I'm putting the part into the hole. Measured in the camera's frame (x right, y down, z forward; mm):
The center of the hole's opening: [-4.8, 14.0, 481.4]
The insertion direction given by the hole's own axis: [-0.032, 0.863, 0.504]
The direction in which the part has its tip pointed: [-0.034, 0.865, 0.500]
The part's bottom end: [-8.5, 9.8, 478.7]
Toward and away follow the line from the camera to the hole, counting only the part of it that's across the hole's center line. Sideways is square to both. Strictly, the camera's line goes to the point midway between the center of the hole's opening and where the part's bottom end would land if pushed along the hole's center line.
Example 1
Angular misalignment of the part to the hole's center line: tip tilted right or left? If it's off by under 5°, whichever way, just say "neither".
neither
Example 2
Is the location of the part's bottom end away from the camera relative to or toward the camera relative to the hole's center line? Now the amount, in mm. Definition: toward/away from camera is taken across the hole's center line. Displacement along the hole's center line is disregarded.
toward, 0.3 mm
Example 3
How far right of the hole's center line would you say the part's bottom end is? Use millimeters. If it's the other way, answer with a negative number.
-3.8
